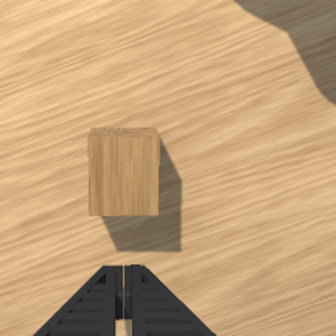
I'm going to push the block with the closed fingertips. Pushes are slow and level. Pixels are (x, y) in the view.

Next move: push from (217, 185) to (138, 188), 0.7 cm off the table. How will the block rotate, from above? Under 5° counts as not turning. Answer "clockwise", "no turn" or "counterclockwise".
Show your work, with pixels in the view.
In the view, it goes mostly left.
The center of mass is at (123, 169).
The push's line passes below the center of mass.
Pushing left, below the center of mass, turns it clockwise.
Answer: clockwise
